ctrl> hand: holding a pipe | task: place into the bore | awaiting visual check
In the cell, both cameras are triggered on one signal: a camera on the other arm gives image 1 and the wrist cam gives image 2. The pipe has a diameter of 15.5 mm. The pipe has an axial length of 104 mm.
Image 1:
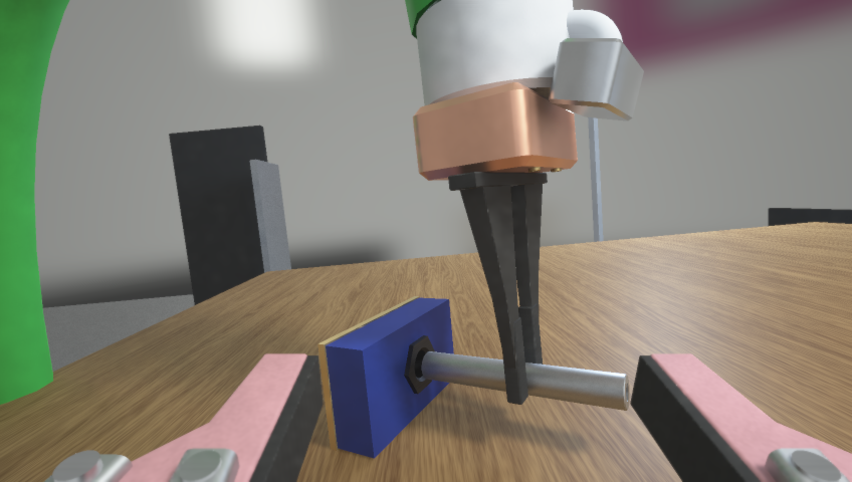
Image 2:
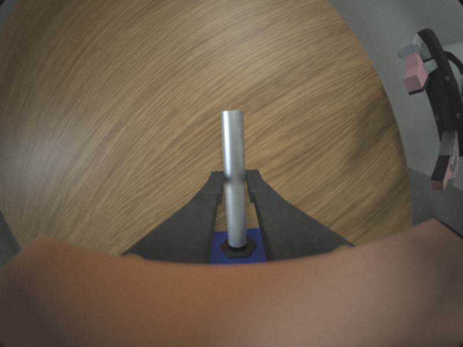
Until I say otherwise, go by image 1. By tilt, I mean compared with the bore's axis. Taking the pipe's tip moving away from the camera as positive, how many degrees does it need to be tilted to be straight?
-4°

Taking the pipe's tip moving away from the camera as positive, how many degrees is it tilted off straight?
4°
